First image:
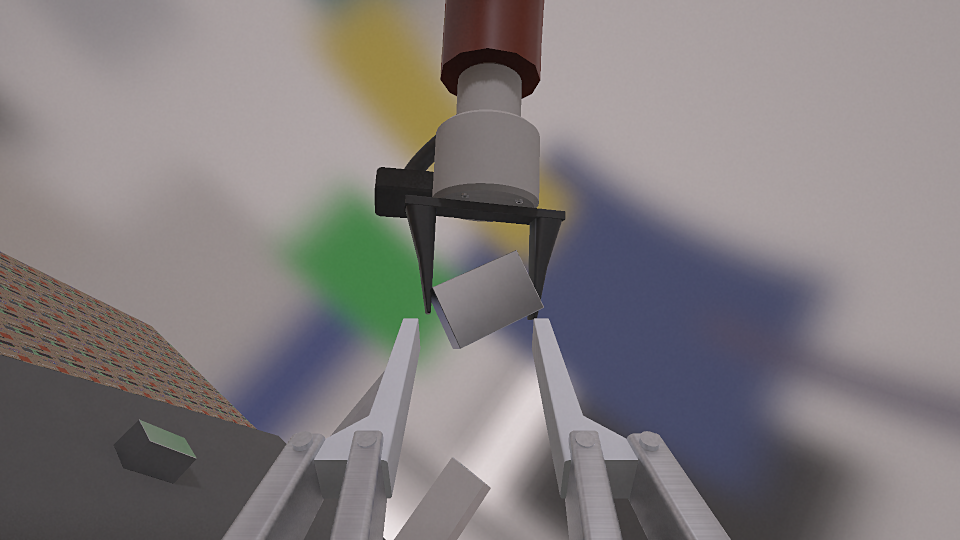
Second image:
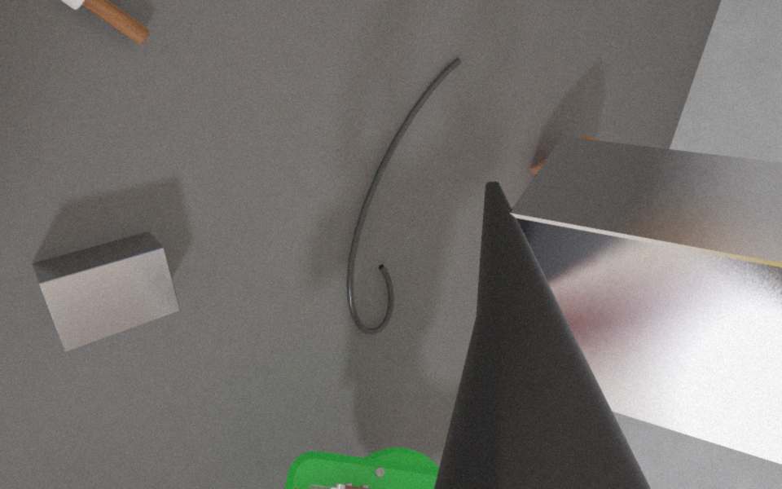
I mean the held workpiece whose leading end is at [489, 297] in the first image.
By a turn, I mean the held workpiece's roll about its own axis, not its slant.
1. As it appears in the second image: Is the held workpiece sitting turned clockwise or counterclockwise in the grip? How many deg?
clockwise, 28°

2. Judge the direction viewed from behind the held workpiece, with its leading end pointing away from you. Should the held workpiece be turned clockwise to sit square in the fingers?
no
